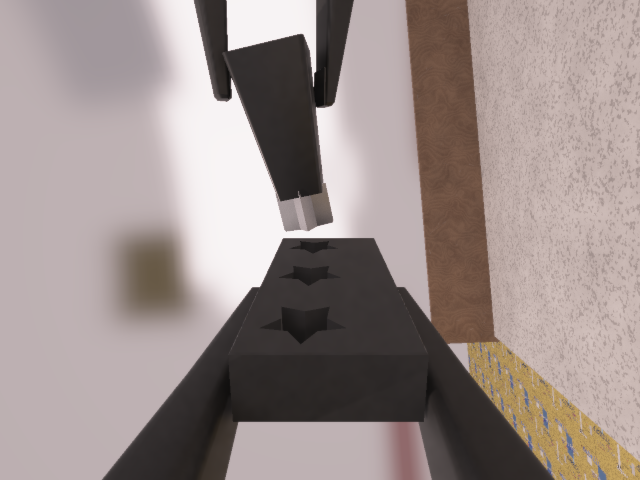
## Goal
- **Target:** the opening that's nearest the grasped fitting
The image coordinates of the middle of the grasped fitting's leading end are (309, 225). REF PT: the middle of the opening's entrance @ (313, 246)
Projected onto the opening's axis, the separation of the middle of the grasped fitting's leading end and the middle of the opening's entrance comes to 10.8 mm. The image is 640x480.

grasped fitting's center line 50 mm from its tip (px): (285, 119)
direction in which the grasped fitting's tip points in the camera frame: [0.21, 0.94, 0.27]
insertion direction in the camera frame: [0.00, 0.97, 0.25]
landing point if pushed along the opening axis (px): (310, 246)

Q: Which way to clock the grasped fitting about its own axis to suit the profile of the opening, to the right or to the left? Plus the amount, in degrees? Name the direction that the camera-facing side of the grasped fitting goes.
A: right, 1.7 deg

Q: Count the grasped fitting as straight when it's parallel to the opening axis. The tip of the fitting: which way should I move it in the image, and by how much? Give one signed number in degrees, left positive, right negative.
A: 11.9°

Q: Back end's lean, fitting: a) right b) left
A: b

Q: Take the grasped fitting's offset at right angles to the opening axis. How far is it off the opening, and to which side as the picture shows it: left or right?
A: 1.9 mm to the left

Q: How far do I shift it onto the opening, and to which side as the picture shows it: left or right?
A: 1.9 mm to the right
